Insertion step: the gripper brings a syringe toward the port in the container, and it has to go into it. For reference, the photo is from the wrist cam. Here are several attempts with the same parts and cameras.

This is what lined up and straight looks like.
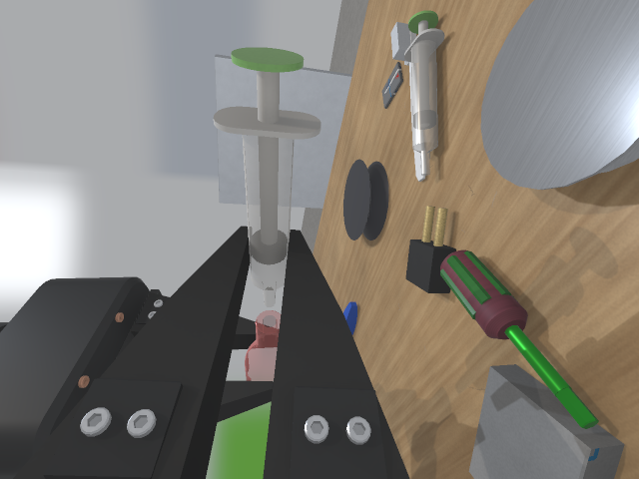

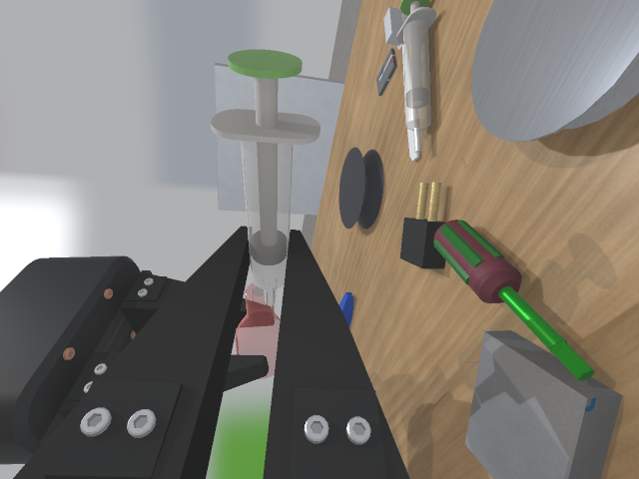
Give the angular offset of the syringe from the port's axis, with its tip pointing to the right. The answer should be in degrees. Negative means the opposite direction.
+0.8

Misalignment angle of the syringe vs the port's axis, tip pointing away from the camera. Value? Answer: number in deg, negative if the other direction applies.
+4.1

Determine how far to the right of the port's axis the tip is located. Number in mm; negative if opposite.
+4.2

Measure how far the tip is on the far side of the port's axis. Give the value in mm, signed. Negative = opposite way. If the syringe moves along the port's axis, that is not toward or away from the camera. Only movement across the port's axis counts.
-6.1
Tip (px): (270, 301)
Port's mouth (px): (259, 291)

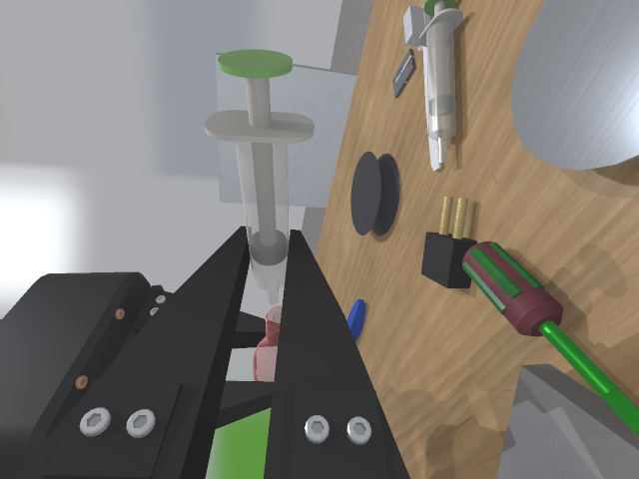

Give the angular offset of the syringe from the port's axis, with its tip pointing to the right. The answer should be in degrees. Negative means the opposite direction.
+2.5

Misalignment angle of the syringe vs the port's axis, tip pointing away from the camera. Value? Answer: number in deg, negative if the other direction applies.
+2.6

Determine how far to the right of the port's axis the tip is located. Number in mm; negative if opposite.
-3.4

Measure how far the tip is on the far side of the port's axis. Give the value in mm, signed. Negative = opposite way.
+6.6
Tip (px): (272, 300)
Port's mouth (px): (280, 317)

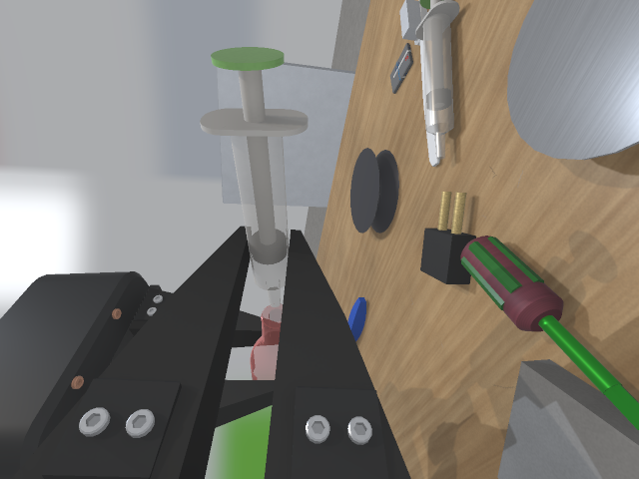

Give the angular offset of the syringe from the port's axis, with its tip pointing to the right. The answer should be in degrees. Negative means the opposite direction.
+3.3

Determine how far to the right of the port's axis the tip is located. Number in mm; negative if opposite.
-0.6

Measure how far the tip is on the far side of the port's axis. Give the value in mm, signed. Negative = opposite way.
+5.4
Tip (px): (275, 303)
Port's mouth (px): (276, 315)

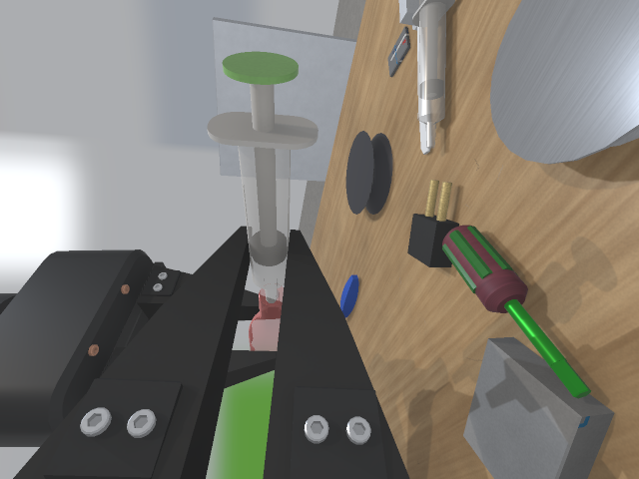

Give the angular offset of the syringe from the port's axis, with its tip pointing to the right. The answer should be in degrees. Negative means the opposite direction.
+0.9

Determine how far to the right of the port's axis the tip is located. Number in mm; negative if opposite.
-0.5

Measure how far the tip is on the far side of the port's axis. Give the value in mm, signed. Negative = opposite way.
-6.4
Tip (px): (271, 299)
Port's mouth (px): (272, 293)

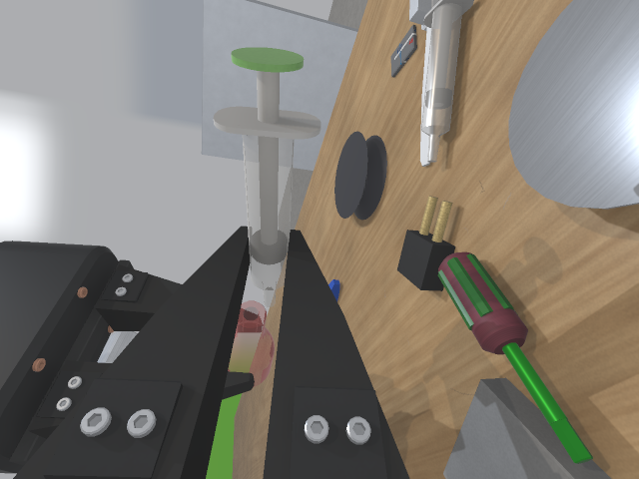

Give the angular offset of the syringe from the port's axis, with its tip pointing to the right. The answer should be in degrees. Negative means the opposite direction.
+5.5

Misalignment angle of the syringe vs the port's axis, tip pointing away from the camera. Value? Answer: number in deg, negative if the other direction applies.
-7.0

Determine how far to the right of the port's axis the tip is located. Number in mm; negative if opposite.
+6.9

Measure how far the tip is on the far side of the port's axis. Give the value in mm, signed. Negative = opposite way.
+5.3
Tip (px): (269, 303)
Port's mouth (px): (251, 313)

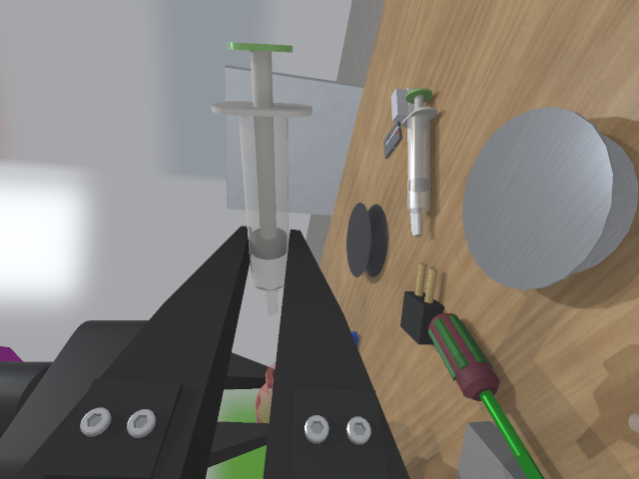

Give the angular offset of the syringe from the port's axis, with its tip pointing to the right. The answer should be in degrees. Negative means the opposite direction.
+2.1

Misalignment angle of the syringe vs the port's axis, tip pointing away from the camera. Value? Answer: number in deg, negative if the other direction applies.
-10.7

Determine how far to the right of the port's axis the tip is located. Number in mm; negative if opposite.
-3.2

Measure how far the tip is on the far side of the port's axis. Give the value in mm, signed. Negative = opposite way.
-1.4
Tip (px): (271, 311)
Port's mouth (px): (278, 373)

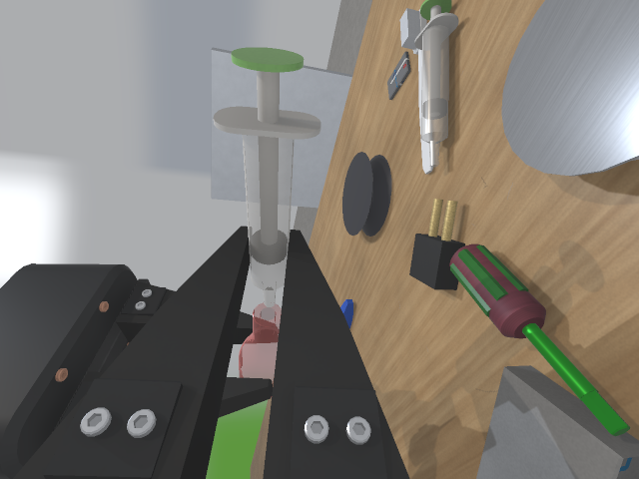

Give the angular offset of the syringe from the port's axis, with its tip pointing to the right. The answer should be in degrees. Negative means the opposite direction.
+2.4

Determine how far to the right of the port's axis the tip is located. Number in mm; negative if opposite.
+0.4

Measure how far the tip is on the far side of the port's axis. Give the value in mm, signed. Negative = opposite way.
+4.2
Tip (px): (269, 303)
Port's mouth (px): (268, 313)
